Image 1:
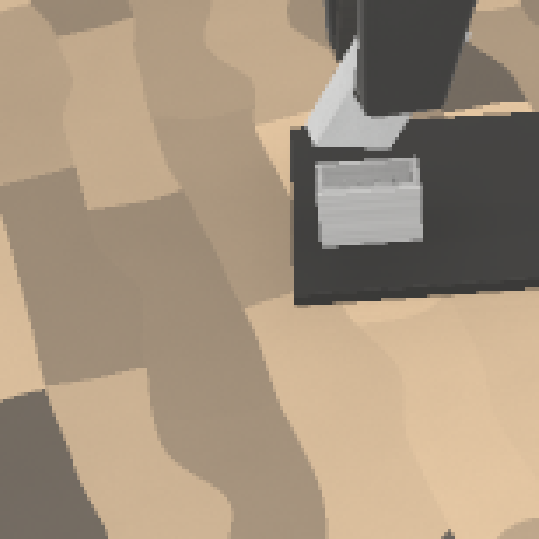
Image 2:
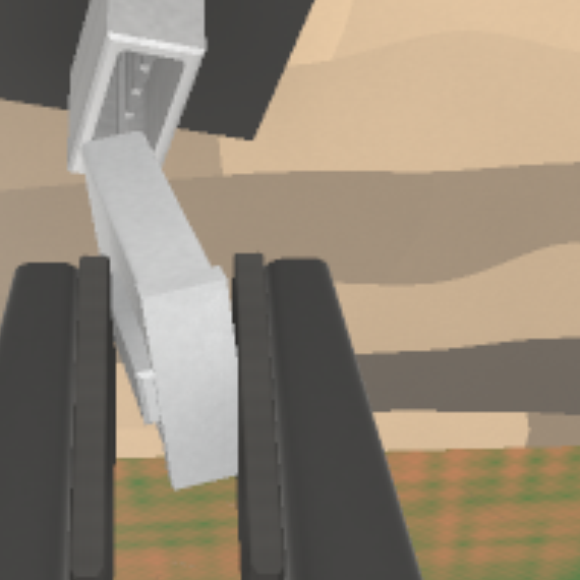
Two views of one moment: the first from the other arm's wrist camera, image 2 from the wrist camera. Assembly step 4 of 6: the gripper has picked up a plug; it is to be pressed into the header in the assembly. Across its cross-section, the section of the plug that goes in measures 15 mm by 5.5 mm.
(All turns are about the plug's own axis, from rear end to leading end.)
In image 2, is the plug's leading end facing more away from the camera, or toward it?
away
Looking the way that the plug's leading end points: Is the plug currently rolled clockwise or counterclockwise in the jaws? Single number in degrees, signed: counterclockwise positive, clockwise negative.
7
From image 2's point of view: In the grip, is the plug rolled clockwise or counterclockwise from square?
counterclockwise
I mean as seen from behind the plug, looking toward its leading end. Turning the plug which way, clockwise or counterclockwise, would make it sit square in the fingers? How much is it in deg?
7° clockwise
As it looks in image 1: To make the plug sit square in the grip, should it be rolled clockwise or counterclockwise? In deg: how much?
7° clockwise
